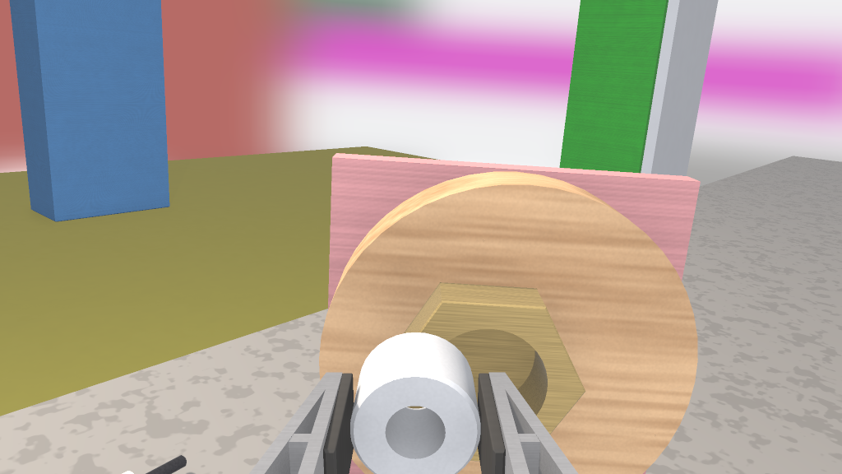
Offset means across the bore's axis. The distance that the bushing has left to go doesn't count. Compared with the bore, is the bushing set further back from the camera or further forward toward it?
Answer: Further forward
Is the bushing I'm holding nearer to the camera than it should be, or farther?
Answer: It's nearer than it should be.
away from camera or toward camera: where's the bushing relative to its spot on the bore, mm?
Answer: toward camera, 3 mm
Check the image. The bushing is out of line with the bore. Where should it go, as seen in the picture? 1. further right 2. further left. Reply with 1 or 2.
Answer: 1
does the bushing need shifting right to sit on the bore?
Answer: yes
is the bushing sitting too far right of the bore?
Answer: no
